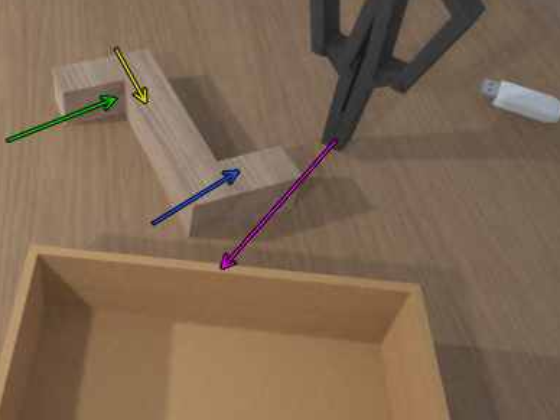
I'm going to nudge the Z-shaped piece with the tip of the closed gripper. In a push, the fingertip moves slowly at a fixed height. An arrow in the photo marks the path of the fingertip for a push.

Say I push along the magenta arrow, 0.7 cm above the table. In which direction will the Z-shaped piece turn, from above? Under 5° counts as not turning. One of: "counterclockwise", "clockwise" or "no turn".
clockwise
